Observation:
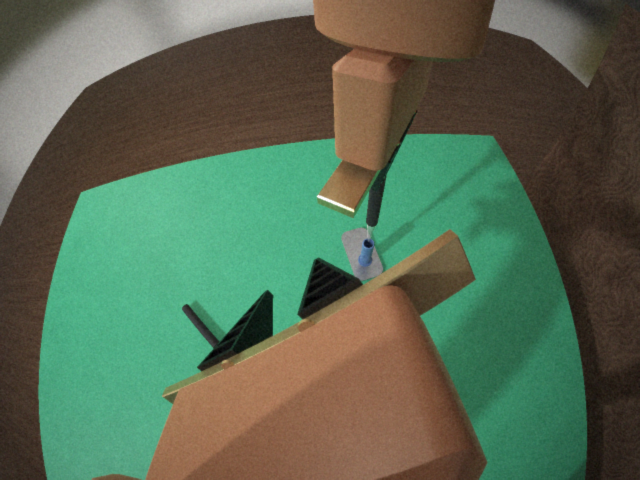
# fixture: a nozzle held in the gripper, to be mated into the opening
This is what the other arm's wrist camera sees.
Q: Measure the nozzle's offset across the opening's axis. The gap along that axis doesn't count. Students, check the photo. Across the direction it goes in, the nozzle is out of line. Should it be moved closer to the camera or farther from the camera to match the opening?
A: Closer
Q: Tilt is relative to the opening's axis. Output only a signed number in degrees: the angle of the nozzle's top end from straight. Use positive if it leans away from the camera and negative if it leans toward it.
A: -3
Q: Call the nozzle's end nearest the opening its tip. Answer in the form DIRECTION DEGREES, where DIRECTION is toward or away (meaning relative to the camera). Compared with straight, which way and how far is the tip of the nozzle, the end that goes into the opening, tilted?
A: away 3
